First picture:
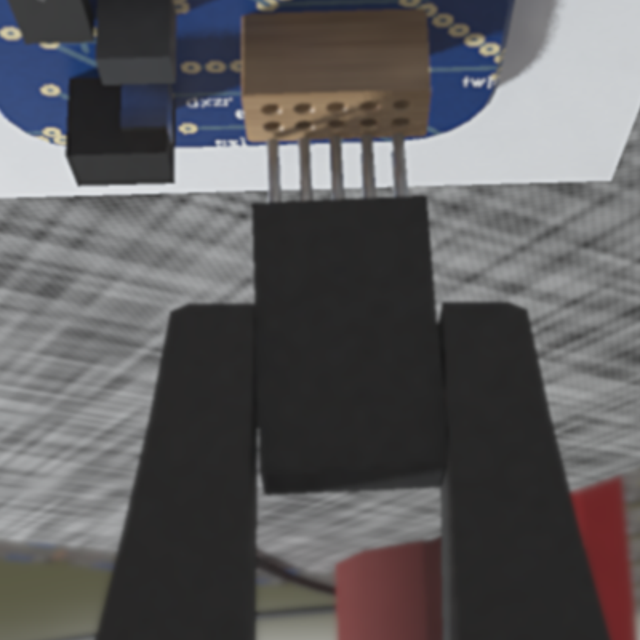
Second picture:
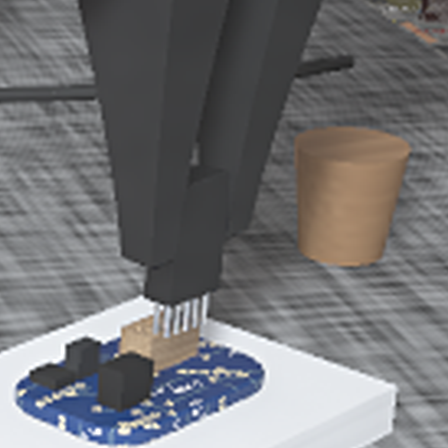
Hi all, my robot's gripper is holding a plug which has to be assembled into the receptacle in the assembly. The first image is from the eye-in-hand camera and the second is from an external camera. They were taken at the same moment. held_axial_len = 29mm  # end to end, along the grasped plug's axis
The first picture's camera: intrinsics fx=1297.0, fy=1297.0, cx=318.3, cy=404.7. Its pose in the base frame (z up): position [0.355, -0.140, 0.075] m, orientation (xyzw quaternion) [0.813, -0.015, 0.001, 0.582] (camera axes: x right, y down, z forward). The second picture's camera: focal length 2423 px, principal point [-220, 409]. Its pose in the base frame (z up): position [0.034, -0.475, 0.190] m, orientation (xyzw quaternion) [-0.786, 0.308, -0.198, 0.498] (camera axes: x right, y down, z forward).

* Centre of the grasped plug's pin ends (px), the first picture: [335, 147]
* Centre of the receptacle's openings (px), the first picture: [336, 116]
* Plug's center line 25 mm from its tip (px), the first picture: [351, 436]
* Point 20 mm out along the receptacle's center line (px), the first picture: [343, 353]
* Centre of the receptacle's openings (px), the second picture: [161, 322]
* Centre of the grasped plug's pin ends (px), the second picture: [179, 327]
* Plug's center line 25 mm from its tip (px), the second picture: [190, 194]
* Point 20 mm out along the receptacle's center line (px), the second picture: [169, 218]
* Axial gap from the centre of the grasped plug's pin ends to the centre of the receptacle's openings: 0.3 mm
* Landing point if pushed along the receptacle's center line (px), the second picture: [179, 329]
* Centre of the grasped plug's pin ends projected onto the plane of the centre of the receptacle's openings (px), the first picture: [335, 143]

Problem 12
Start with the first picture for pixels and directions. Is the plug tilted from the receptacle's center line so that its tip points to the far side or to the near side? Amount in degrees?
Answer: Far side, 1 degree

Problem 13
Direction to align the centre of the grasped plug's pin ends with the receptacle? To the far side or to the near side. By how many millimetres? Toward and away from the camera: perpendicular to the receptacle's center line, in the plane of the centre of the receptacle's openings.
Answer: Near side, 4.2 mm

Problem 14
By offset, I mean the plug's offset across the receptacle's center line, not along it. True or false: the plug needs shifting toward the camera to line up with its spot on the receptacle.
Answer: True

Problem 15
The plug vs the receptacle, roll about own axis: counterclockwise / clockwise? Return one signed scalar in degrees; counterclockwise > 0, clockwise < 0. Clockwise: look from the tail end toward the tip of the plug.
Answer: -1
